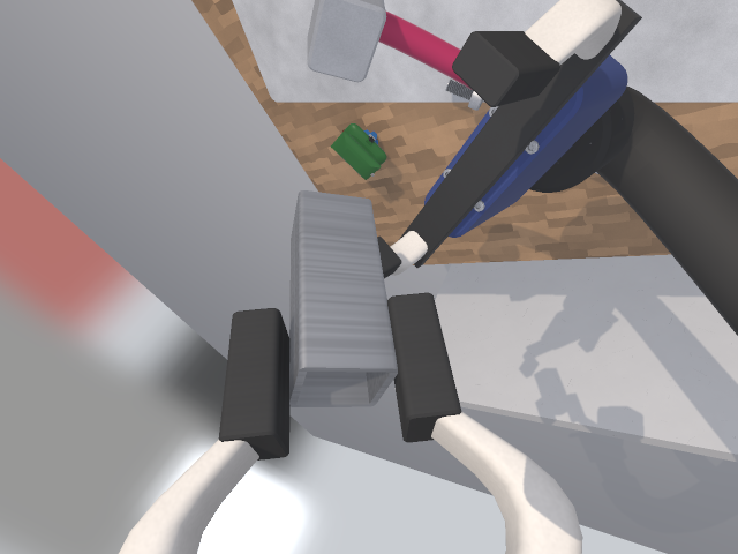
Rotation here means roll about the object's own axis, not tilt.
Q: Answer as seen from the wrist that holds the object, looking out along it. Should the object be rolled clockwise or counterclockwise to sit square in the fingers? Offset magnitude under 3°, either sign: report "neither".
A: Counterclockwise
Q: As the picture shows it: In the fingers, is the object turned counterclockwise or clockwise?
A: Clockwise
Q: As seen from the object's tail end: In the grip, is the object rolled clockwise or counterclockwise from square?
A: Clockwise
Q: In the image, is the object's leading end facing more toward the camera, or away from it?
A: Away
